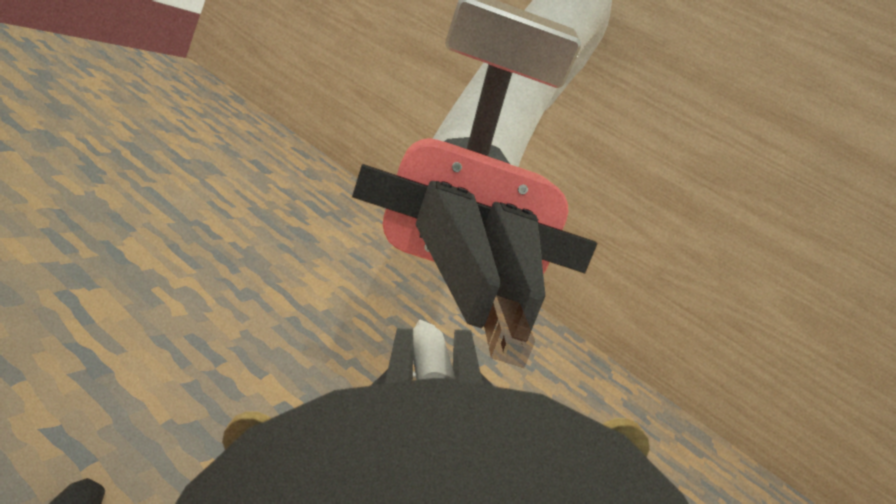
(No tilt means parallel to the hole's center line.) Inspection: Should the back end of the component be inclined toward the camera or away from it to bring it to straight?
The back end should be inclined 2° toward the camera.
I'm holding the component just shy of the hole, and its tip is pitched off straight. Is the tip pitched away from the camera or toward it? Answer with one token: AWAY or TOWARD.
TOWARD
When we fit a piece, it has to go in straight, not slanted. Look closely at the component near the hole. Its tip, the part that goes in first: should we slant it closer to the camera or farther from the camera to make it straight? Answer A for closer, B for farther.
B
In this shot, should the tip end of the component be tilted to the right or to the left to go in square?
It should be tilted to the right.
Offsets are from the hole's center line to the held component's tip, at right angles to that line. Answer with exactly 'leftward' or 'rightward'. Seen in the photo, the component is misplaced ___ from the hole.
leftward
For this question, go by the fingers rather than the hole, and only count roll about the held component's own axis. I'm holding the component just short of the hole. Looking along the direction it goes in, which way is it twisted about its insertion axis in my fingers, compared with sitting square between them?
Clockwise
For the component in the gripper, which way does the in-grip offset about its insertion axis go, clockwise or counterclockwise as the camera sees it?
clockwise
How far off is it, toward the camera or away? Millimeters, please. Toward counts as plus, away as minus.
+14.3 mm
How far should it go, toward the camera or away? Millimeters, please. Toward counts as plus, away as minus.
-14.3 mm
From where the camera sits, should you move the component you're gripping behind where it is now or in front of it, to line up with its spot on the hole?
Behind
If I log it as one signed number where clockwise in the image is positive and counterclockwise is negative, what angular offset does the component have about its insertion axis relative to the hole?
8°
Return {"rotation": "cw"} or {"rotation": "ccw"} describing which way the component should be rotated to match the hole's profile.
{"rotation": "ccw"}
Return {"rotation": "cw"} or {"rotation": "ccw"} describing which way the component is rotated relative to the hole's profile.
{"rotation": "cw"}
